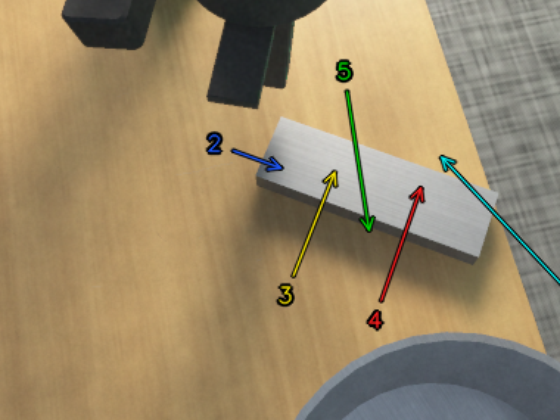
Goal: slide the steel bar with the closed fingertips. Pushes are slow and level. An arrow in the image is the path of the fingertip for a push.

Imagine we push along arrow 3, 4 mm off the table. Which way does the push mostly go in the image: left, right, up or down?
up

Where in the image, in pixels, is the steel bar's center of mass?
(374, 189)

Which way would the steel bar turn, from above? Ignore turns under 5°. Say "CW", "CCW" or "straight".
CW
